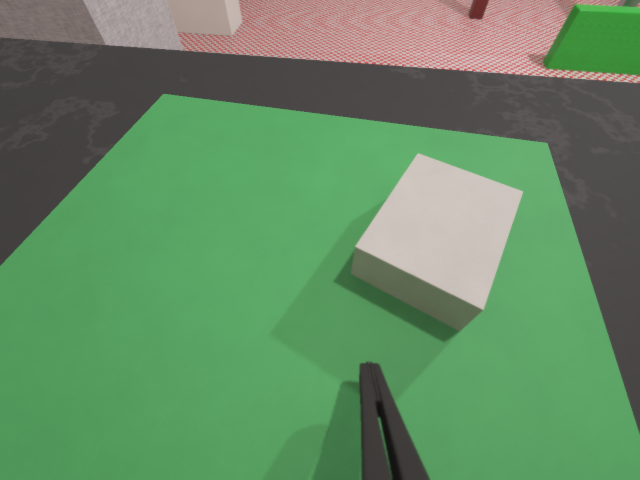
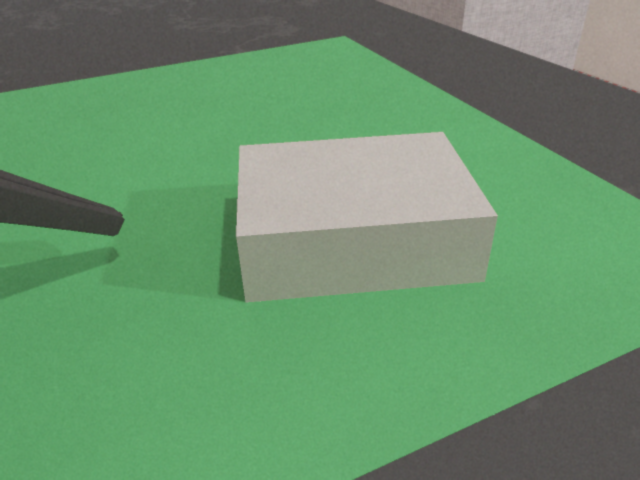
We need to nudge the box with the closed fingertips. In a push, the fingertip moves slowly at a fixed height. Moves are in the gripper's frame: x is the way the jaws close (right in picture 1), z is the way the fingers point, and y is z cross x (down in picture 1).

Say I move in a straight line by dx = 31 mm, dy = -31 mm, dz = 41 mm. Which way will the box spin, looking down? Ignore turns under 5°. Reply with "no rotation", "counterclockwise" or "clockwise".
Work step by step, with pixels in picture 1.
The push goes from [368, 369] to [421, 260].
In picture 1, it goes mostly up.
The center of mass is at [436, 232].
The push's line passes through the center of mass.
Pushing up, through the center of mass, slides it with almost no turn.
Answer: no rotation

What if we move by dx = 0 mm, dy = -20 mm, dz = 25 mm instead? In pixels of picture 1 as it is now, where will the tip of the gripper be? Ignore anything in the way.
[362, 296]

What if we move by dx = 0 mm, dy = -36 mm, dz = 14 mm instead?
[367, 273]
